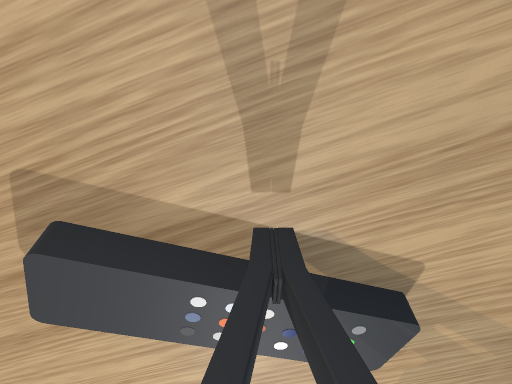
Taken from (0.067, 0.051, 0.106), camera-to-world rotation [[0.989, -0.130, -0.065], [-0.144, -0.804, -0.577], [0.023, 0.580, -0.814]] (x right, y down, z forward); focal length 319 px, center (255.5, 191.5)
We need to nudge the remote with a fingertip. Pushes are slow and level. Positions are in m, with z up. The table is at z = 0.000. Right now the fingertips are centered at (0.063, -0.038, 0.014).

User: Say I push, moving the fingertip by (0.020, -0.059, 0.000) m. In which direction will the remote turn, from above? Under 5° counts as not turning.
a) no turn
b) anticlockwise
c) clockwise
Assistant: c

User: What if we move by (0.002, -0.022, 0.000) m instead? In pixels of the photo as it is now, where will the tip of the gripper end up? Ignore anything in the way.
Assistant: (283, 275)

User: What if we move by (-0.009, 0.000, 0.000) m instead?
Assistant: (250, 242)

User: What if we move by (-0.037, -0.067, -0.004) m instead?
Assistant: (218, 332)
